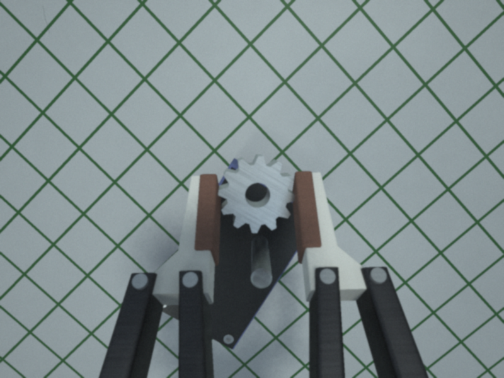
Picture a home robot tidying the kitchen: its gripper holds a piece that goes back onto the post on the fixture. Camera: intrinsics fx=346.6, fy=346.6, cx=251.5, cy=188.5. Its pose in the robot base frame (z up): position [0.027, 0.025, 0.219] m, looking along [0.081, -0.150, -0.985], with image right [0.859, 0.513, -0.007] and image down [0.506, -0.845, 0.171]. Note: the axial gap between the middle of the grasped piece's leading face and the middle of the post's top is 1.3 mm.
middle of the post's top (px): x=261, y=279
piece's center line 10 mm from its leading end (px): x=257, y=195
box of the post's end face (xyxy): [253, 271, 269, 287]
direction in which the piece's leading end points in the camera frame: [-0.07, -0.17, 0.98]
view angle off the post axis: 24 deg

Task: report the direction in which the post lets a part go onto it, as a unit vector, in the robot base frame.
[0.00, 0.00, -1.00]

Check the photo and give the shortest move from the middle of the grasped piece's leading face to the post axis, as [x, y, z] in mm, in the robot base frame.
[21.7, -31.2, 0.0]

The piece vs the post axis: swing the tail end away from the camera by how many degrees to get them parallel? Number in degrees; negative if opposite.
0

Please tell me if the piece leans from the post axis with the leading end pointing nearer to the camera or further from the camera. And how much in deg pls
0 deg

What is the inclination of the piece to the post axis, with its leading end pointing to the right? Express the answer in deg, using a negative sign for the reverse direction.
-5

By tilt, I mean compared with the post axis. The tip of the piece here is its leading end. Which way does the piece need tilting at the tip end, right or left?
Right

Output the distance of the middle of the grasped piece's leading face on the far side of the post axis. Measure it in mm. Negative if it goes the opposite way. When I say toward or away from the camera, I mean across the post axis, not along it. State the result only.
-37.9

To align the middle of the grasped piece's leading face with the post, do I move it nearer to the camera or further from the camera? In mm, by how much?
37.9 mm further

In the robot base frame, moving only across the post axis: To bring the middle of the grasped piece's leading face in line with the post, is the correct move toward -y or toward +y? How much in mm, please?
31.2 mm -y
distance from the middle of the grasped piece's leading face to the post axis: 38.0 mm
